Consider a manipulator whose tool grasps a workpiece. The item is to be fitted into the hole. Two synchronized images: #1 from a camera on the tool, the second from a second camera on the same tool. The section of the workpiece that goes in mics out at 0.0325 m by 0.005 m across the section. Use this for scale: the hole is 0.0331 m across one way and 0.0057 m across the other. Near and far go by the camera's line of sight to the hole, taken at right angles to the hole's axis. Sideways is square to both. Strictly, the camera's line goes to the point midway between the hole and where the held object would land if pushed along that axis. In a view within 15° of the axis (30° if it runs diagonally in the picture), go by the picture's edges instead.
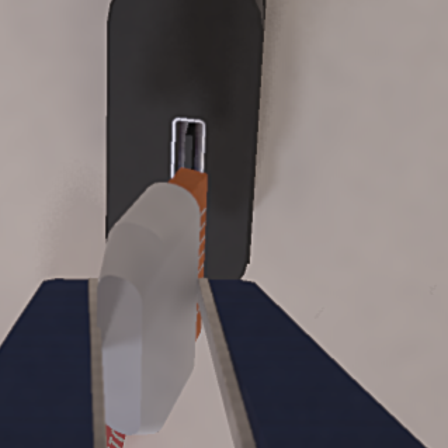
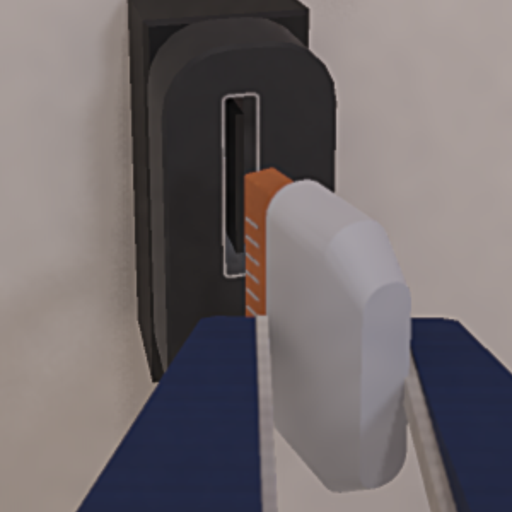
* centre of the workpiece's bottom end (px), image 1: (191,251)
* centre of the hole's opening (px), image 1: (186,193)
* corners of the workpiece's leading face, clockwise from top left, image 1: (180,166), (208,173), (201,333), (175,323)
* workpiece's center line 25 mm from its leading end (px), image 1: (131,338)
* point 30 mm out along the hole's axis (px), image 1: (168,279)
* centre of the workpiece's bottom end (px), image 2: (259,273)
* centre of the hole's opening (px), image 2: (241,187)
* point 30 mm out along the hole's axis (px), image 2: (293,280)
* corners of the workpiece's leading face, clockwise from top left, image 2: (243,174), (273,166), (274,367), (245,377)
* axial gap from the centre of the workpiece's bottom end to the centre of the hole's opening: 23.9 mm
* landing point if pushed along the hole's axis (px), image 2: (222,200)
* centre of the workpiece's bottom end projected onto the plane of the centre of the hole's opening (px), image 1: (202,186)

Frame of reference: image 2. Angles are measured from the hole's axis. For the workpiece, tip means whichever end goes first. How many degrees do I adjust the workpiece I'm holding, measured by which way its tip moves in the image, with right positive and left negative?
14°

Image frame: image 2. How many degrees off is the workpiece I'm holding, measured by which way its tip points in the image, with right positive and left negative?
-14°

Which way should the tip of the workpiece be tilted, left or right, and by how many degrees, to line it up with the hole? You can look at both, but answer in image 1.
Left, 15 degrees
